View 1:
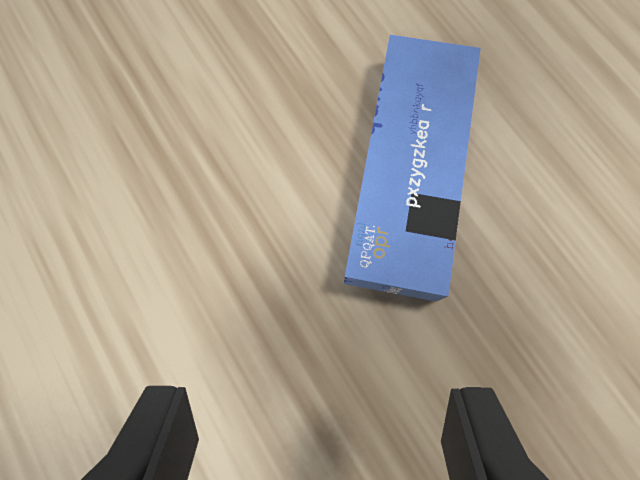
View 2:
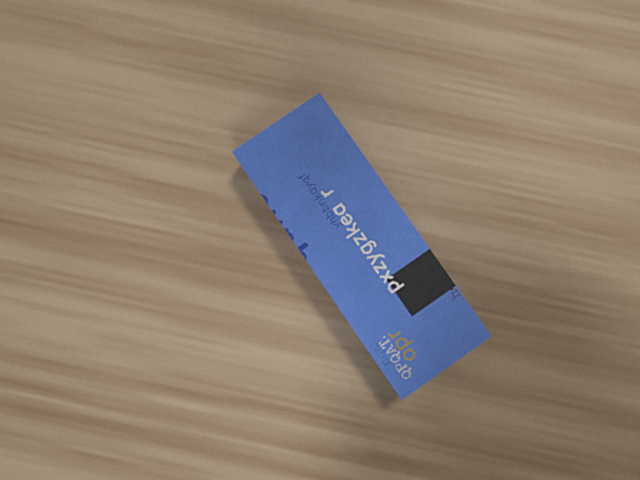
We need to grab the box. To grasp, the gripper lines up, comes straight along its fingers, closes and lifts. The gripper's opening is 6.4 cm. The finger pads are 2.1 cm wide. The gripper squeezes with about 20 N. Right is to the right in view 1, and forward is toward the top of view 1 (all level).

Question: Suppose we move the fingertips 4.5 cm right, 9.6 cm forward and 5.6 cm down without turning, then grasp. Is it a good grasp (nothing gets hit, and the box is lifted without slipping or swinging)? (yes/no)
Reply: yes
